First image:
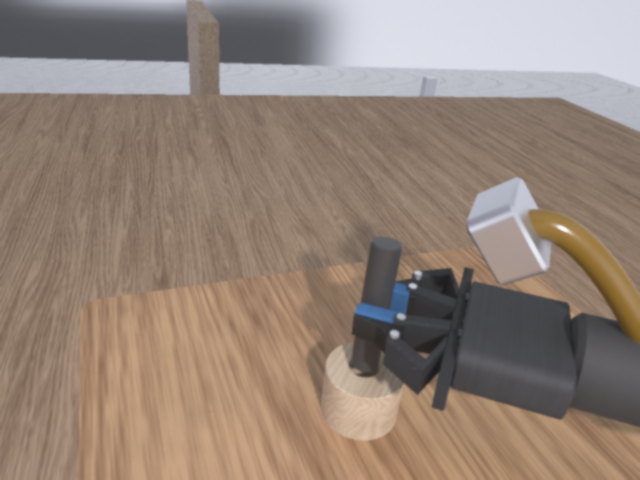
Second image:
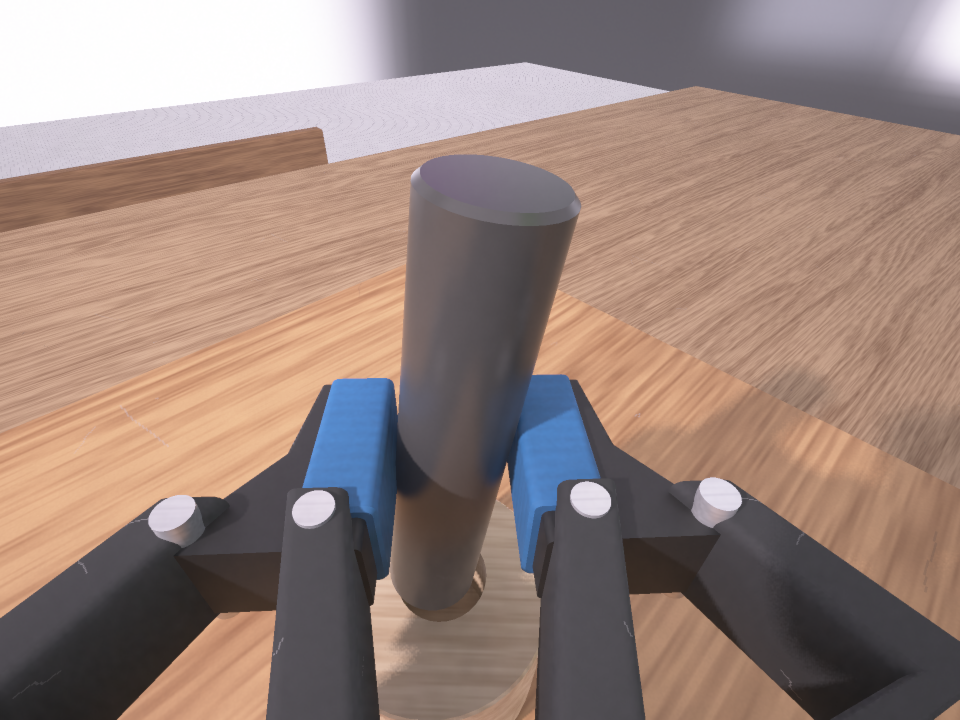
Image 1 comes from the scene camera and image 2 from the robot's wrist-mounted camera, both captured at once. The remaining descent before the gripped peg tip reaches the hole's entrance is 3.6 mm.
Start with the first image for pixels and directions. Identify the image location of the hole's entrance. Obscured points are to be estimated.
(363, 366)
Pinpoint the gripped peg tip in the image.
(364, 364)
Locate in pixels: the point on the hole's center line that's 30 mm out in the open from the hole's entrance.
(370, 327)
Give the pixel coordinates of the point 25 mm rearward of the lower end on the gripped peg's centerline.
(370, 328)
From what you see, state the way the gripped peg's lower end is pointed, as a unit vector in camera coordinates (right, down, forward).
[-0.12, 0.91, 0.39]
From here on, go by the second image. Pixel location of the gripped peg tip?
(432, 568)
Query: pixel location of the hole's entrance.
(441, 573)
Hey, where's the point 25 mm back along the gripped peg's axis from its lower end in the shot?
(444, 498)
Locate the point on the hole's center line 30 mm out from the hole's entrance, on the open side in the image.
(436, 491)
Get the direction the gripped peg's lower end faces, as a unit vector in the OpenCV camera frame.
[-0.14, 0.77, 0.63]
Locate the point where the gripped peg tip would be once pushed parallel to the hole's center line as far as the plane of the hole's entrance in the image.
(432, 576)
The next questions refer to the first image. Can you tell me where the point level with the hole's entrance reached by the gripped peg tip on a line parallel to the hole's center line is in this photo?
(363, 368)
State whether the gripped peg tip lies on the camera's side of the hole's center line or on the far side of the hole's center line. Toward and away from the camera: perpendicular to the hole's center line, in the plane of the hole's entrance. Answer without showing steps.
Camera's side
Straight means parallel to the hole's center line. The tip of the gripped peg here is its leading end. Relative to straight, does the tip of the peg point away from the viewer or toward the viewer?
toward
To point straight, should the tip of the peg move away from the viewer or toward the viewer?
away
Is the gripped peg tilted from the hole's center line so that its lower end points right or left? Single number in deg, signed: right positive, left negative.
-0.6
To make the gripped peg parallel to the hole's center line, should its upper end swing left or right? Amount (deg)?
0.6° left
